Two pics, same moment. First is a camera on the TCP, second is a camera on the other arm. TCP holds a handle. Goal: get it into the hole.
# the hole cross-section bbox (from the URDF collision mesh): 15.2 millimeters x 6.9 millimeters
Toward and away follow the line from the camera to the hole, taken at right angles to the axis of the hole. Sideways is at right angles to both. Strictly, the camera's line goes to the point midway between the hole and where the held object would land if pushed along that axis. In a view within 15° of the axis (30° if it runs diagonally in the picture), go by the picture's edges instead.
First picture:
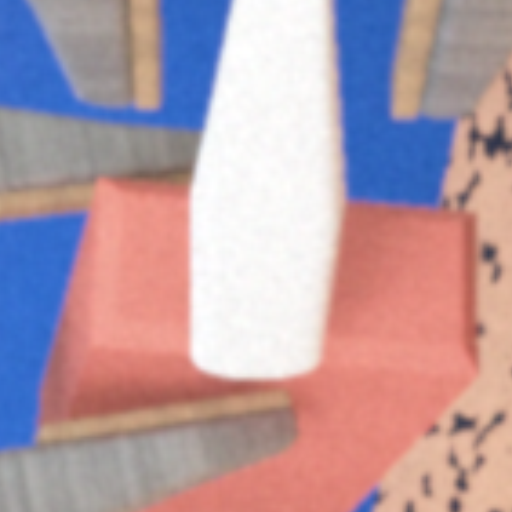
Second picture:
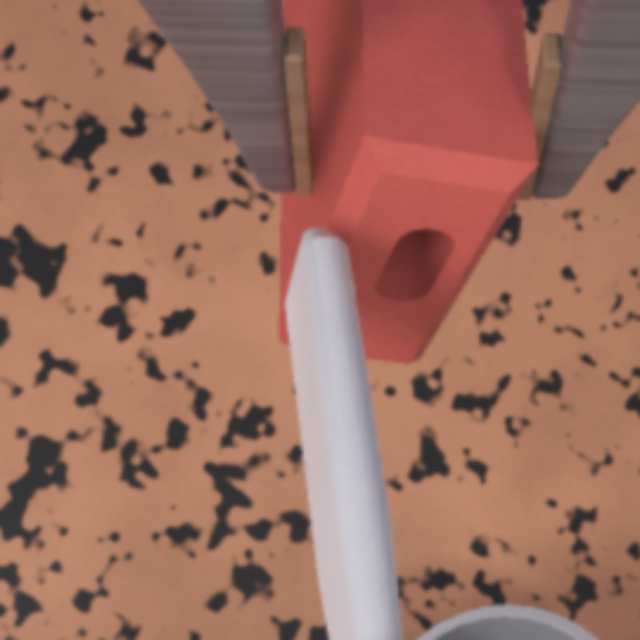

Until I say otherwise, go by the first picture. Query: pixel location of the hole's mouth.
(268, 256)
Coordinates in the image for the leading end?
(256, 363)
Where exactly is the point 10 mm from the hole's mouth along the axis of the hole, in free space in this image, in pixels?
(285, 223)
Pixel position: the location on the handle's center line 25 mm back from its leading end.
(263, 266)
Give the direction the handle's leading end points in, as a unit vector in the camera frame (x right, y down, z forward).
[-0.04, 0.35, 0.94]
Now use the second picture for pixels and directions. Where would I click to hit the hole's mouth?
(414, 266)
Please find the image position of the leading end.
(312, 251)
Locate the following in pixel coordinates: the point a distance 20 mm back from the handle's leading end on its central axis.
(332, 393)
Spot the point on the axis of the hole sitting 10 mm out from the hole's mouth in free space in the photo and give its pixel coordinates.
(417, 339)
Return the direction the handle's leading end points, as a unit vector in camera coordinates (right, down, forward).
[-0.14, -0.81, 0.57]
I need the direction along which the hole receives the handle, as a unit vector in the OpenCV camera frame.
[-0.03, -0.88, 0.47]
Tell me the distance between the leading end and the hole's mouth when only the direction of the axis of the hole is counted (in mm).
0.8
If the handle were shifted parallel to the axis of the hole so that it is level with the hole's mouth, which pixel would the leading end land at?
(312, 246)
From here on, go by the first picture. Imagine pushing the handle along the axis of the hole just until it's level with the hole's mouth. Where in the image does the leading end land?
(254, 365)
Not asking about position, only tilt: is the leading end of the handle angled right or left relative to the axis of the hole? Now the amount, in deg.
9 deg right
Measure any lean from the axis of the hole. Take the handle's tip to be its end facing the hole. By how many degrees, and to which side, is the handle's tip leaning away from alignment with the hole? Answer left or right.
9 degrees, right
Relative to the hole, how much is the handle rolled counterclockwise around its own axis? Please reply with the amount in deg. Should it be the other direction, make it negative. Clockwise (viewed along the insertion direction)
1
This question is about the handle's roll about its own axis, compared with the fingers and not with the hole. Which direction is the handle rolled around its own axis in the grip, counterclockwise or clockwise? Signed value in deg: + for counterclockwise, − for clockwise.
2
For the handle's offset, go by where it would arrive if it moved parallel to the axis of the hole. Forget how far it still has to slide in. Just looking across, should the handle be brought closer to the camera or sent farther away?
farther away
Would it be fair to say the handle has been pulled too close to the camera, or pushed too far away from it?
pulled
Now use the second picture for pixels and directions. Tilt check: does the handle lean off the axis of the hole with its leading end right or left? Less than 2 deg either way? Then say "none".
Left
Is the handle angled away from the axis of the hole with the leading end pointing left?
Yes
